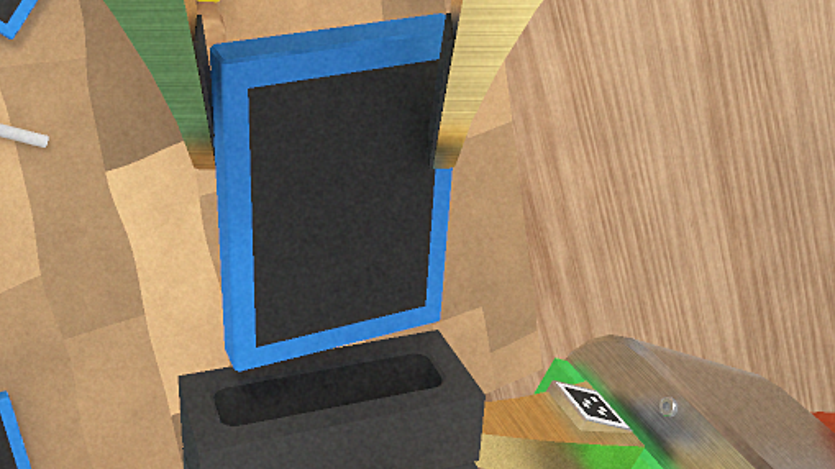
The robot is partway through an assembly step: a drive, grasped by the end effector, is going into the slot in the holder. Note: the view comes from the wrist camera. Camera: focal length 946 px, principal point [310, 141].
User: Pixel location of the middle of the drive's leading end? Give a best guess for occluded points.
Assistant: [334, 334]
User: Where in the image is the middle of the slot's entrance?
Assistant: [329, 385]
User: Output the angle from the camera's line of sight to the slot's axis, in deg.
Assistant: 52°
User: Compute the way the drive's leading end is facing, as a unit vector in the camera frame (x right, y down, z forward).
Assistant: [0.00, 0.89, 0.46]
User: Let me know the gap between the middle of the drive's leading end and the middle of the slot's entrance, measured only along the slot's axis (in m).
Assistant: 0.014 m
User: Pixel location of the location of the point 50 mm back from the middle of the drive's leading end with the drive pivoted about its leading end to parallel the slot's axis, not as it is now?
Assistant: [339, 88]
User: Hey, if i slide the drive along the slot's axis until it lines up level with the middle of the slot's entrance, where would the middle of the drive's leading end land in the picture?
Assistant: [333, 393]
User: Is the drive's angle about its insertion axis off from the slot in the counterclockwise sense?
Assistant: Yes.
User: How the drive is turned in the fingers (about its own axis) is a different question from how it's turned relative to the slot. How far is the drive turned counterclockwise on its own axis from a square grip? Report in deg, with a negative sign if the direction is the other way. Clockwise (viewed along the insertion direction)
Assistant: 22
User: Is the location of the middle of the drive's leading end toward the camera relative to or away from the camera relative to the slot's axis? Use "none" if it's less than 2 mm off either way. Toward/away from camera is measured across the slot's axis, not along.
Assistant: toward
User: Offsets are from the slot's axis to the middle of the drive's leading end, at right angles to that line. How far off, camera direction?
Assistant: 3 mm too close to the camera.
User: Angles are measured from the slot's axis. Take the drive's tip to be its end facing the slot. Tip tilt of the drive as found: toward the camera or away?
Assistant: As found, the tip is tilted 4° away from the camera.
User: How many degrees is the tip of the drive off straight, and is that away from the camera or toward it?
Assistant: 4°, away from the camera
